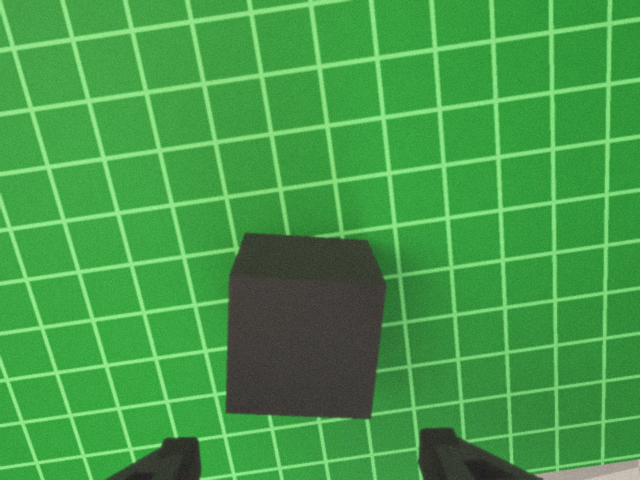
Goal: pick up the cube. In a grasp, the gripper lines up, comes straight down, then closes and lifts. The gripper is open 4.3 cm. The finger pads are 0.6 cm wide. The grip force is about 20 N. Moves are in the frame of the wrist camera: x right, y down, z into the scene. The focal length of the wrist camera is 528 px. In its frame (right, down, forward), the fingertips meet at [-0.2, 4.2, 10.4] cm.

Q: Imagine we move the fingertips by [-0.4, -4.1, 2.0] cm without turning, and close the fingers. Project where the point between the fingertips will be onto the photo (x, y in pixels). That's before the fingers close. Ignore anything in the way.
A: [293, 244]

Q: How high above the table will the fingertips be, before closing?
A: 1.4 cm

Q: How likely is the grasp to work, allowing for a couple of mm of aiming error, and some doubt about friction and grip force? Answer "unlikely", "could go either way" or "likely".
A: likely

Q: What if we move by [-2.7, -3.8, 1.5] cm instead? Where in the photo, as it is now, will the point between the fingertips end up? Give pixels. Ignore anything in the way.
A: [191, 256]
